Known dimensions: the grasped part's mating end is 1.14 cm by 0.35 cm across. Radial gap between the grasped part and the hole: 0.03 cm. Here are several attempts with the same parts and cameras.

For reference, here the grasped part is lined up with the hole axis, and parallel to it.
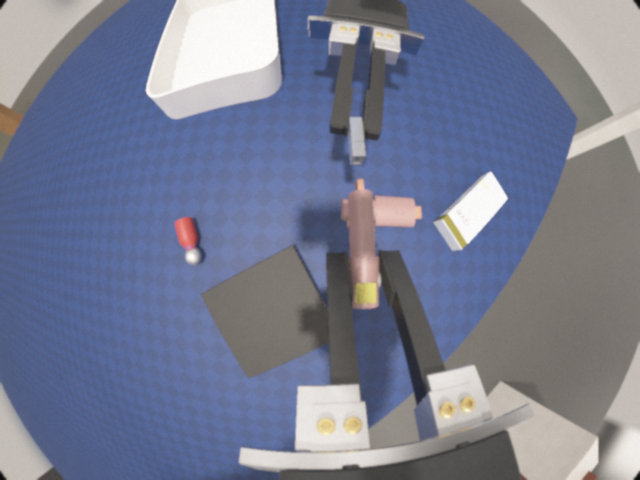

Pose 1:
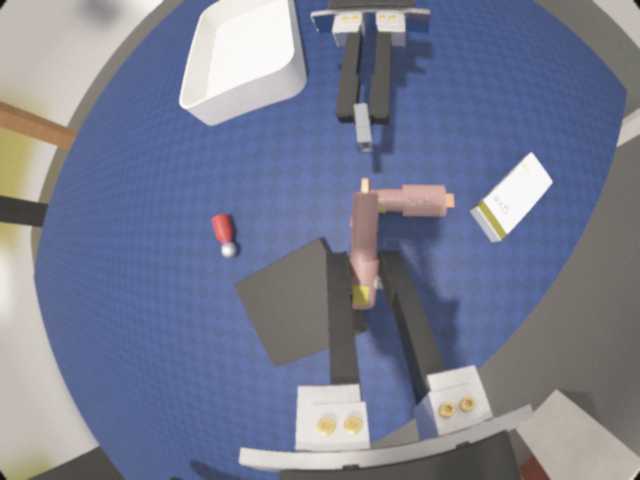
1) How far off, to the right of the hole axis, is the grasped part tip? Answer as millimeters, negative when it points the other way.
-1.2

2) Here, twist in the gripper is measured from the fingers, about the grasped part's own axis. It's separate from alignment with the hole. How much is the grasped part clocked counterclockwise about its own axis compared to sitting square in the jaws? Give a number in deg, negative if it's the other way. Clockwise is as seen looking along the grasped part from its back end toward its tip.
17.8

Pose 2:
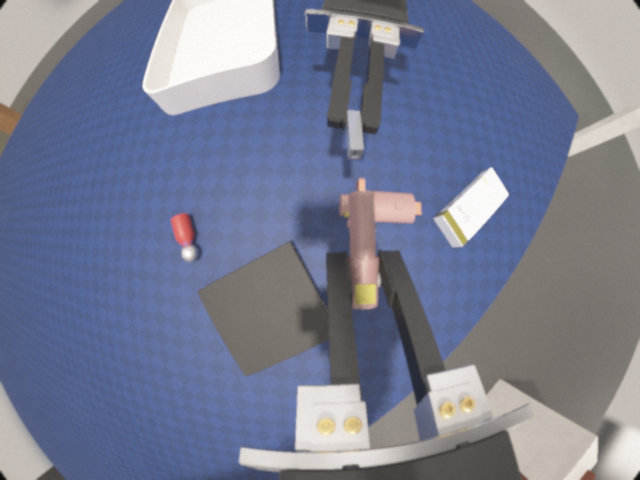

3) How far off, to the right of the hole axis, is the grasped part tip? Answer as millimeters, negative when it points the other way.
1.7

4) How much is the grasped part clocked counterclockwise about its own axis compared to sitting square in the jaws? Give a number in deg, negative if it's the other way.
0.0

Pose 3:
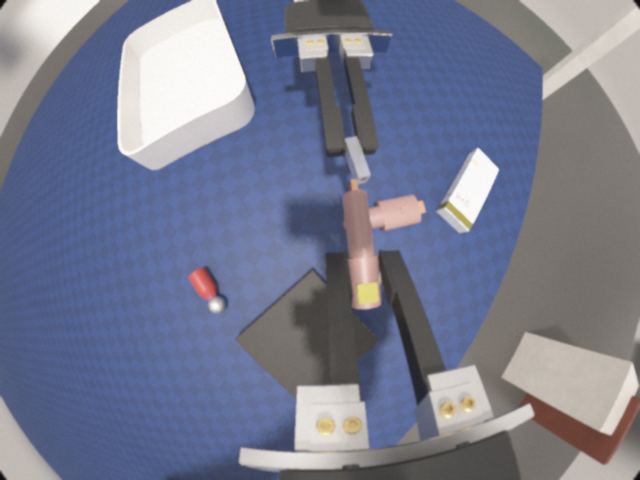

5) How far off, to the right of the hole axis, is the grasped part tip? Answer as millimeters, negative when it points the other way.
-6.3

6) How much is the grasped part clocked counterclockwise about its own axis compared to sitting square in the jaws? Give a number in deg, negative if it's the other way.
-0.1

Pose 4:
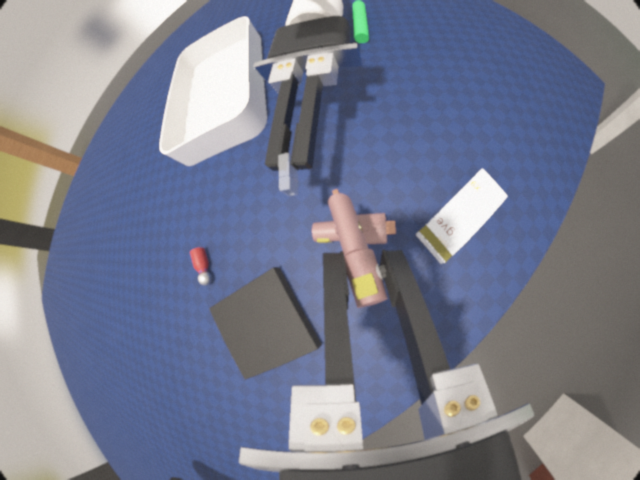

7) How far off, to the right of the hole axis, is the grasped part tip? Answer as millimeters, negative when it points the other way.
32.4
